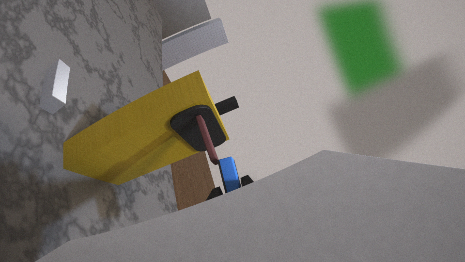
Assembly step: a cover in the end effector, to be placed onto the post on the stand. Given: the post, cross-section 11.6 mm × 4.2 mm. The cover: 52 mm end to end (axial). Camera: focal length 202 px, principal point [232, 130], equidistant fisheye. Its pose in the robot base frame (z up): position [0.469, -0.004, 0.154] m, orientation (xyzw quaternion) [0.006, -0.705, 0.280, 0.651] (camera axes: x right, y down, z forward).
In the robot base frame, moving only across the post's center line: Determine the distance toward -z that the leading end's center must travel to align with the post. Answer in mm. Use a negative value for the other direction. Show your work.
Move to the right ≈ -7.2 mm, along [-0.11, 0.00, 0.99]
Move further from the camera ≈ 6.0 mm, along [-0.99, 0.00, -0.11]
z: -7.2 × 0.99 + 6.0 × -0.11 = -7.8 mm
Final answer: 7.8
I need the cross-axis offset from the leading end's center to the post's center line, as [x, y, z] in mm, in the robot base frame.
[-5.2, 0.0, -7.9]
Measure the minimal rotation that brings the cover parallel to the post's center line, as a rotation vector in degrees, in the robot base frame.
[8, 0, -6]
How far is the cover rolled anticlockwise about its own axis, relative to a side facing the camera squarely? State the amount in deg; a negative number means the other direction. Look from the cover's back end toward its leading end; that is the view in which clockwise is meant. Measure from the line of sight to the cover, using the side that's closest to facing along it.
6
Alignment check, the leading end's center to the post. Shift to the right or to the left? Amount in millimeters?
Left, 7.2 mm
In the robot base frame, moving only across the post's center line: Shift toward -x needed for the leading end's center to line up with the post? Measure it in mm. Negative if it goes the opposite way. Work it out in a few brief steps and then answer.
Move to the right ≈ -7.2 mm, along [-0.11, 0.00, 0.99]
Move further from the camera ≈ 6.0 mm, along [-0.99, 0.00, -0.11]
x: -7.2 × -0.11 + 6.0 × -0.99 = -5.1 mm
Final answer: 5.1
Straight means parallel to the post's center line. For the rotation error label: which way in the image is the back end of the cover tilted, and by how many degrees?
Left, 7°
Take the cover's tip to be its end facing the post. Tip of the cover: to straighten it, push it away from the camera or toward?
Away
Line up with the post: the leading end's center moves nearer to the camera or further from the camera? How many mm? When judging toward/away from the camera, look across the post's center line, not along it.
Can't tell exactly from this view: probably between 2.0 mm nearer and 8.0 mm further. I'd look again from closer, or from another side.
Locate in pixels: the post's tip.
[215, 162]
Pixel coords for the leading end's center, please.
[226, 160]
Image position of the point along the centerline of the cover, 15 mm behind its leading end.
[231, 182]
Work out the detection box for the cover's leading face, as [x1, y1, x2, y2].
[217, 156, 234, 163]
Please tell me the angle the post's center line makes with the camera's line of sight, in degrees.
73°
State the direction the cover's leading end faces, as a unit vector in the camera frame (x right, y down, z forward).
[-0.24, -0.92, 0.30]
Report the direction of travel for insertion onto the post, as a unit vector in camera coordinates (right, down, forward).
[-0.36, -0.84, 0.40]
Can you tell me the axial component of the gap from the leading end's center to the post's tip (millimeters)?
2.5 mm
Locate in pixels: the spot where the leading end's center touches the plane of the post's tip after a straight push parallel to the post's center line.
[224, 156]
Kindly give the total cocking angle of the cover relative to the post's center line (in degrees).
10°
